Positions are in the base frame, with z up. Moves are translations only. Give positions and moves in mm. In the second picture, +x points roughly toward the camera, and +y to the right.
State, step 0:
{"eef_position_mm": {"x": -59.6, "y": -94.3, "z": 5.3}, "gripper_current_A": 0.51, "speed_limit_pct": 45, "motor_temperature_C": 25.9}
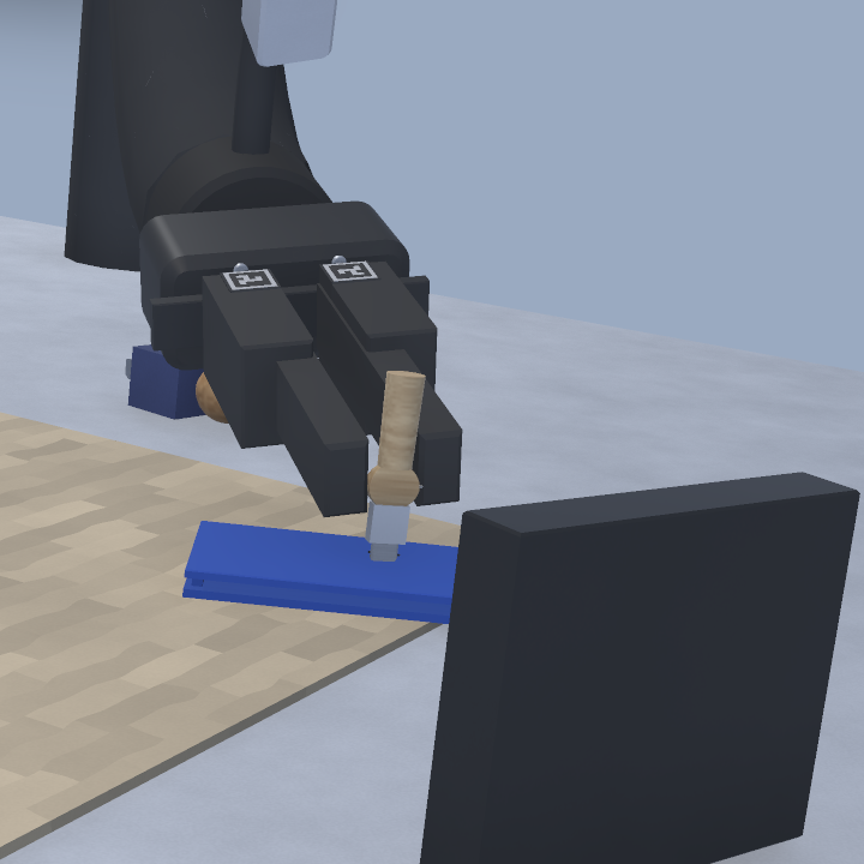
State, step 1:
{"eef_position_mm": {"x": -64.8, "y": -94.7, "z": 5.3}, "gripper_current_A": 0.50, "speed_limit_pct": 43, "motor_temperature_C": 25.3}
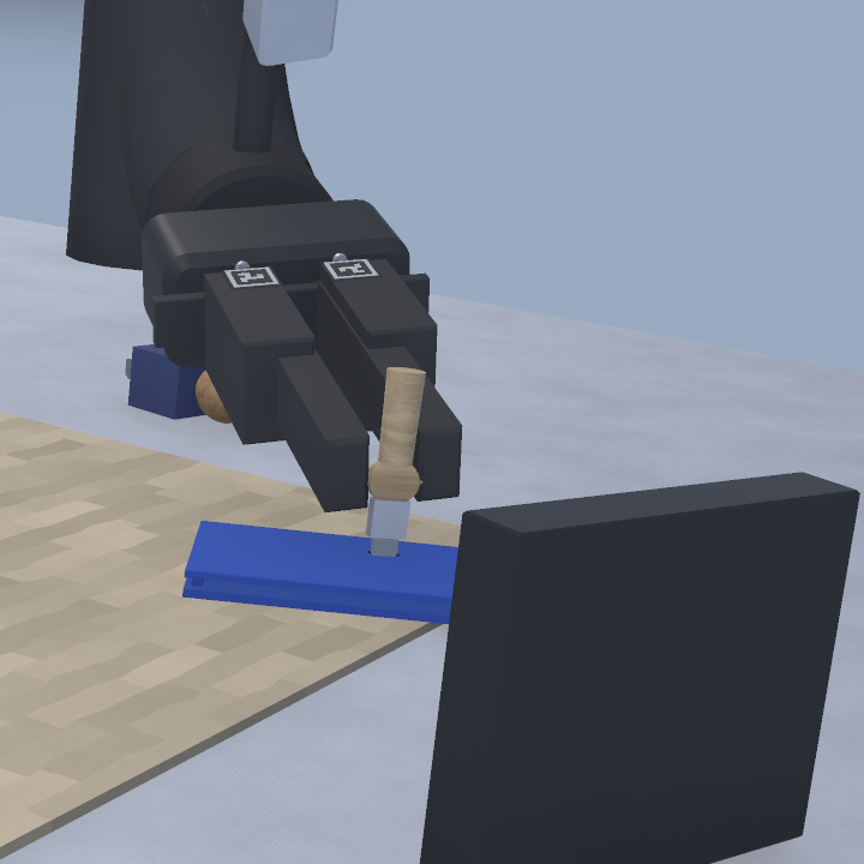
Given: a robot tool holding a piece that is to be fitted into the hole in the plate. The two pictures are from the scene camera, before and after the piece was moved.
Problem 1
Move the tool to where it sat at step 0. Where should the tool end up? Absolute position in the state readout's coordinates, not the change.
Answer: {"x": -59.6, "y": -94.3, "z": 5.3}

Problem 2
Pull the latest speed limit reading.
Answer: 43%

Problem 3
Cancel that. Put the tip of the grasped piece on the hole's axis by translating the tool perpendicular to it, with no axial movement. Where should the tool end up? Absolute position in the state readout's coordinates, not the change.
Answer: {"x": -67.6, "y": -94.8, "z": 5.3}
